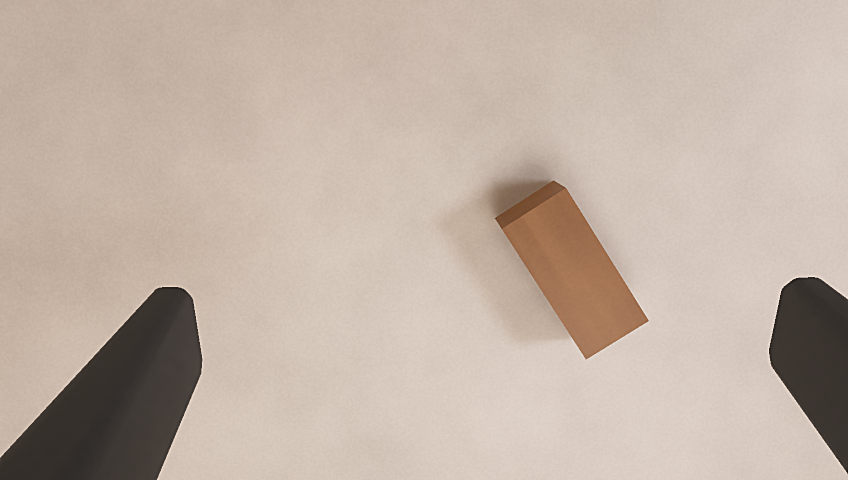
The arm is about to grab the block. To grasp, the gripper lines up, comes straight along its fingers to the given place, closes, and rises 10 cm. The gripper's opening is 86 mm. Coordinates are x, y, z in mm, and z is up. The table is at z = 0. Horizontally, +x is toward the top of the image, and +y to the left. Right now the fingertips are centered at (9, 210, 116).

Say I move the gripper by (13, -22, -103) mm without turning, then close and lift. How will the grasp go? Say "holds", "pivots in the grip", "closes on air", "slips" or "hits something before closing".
slips

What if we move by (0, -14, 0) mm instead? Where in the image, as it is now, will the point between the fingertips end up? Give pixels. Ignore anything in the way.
(583, 326)
